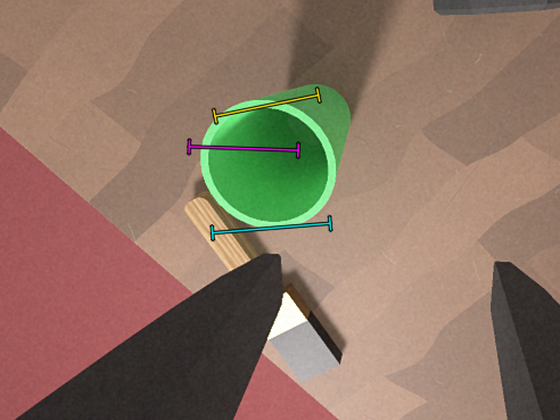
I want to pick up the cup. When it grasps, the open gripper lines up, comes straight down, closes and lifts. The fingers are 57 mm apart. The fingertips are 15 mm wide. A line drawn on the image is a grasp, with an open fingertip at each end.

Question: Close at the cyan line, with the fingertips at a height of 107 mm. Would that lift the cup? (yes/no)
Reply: no
